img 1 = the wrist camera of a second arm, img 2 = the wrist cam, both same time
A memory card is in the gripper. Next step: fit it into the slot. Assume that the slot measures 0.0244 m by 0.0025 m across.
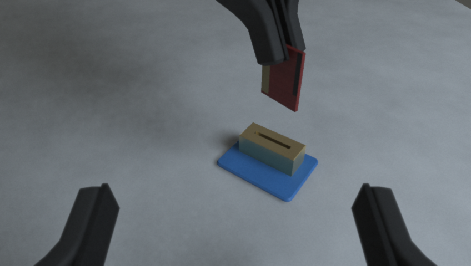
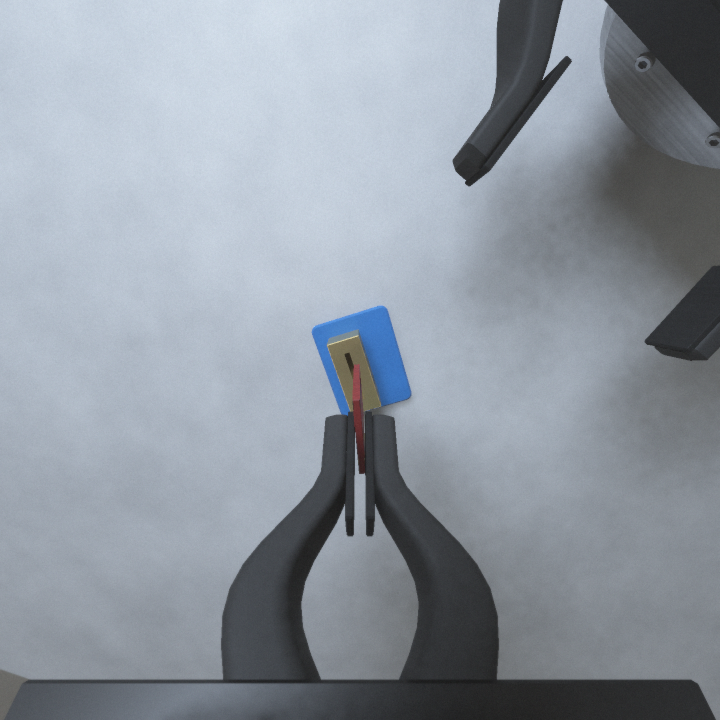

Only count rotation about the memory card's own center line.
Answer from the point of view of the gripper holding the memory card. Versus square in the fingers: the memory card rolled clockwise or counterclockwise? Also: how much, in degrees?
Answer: 4 degrees counterclockwise
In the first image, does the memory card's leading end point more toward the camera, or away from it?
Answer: Away
